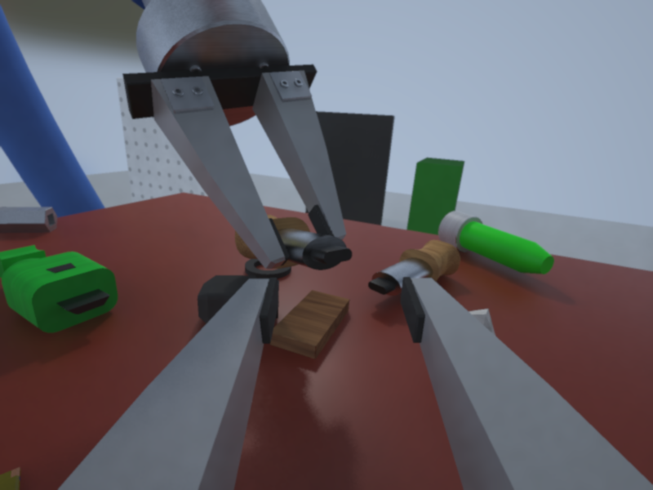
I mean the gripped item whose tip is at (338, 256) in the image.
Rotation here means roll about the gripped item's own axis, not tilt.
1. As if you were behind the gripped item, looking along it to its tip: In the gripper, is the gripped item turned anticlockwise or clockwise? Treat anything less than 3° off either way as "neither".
Anticlockwise

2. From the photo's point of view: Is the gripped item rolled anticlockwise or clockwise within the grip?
Clockwise

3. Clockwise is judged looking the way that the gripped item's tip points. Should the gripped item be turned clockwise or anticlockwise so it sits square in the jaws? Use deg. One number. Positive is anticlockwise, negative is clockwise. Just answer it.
-10
